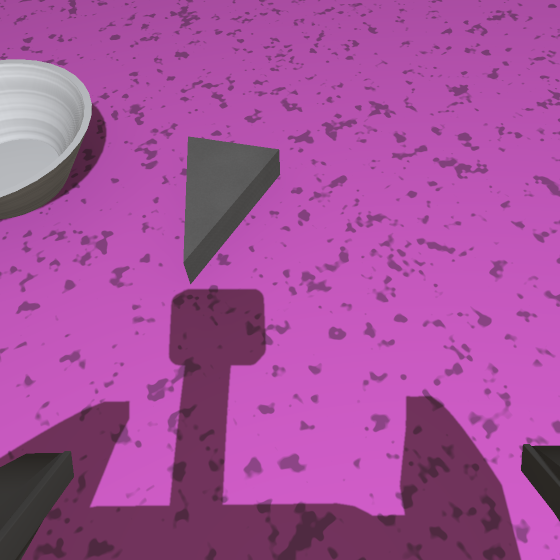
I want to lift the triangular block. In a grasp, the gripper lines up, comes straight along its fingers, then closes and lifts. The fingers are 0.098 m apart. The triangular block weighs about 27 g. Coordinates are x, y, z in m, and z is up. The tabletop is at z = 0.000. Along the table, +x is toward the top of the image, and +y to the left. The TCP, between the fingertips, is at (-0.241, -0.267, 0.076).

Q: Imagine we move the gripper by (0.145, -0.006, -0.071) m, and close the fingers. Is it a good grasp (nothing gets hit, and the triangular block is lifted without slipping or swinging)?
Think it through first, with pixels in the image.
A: Open fingertips: (203, 195) and (402, 190)
Their height above the table: 0.005 m
Way in: a finger hits the triangular block at (195, 203).
Answer: No.

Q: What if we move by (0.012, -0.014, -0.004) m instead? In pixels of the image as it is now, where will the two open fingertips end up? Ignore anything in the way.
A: (147, 414) and (559, 407)

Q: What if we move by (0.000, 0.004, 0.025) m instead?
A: (3, 429) and (551, 421)

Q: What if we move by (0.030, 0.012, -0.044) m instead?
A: (107, 401) and (409, 396)

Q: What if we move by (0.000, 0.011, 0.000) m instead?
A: (23, 463) and (469, 457)

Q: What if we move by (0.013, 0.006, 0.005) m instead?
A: (50, 400) and (485, 392)
